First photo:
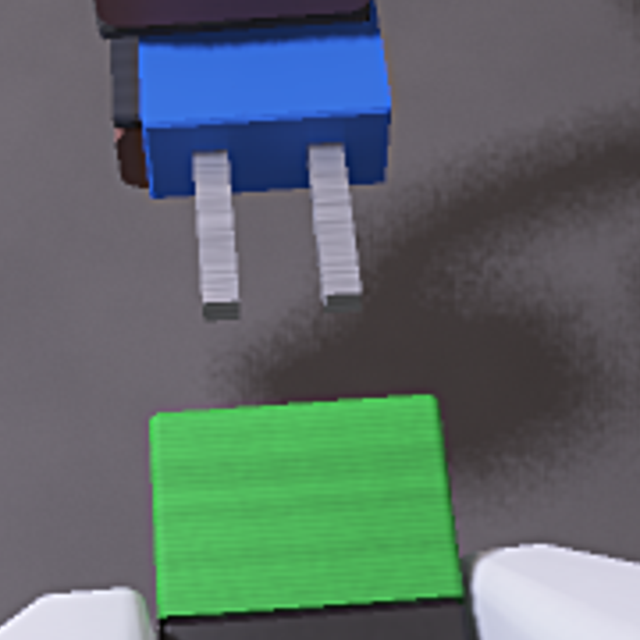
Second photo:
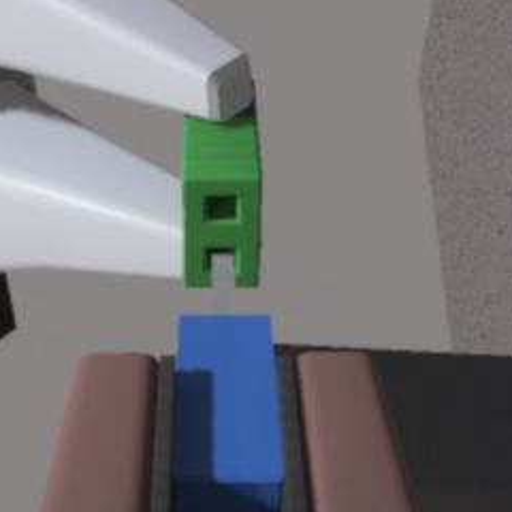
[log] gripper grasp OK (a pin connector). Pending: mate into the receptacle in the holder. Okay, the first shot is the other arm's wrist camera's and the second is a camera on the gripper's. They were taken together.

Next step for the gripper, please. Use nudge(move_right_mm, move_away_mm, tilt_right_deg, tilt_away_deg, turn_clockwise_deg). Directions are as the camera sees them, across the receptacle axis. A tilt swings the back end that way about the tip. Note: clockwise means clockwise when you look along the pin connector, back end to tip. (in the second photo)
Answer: nudge(0.0, 0.0, 0, 0, 0)

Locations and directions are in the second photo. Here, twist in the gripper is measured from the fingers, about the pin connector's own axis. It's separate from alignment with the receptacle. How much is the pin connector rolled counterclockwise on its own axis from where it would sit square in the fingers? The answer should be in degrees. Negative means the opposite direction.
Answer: 0
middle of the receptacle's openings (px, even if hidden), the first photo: (293, 436)
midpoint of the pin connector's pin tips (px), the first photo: (282, 307)
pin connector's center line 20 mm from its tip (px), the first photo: (259, 70)
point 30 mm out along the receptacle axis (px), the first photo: (259, 64)
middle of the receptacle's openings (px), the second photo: (221, 235)
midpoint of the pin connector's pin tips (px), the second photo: (222, 290)
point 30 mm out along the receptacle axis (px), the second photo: (225, 442)
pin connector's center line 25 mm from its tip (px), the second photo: (226, 484)
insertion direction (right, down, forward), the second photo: [-0.01, -0.47, 0.88]
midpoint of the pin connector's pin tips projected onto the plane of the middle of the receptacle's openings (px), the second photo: (221, 235)
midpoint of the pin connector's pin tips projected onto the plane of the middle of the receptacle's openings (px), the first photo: (293, 436)
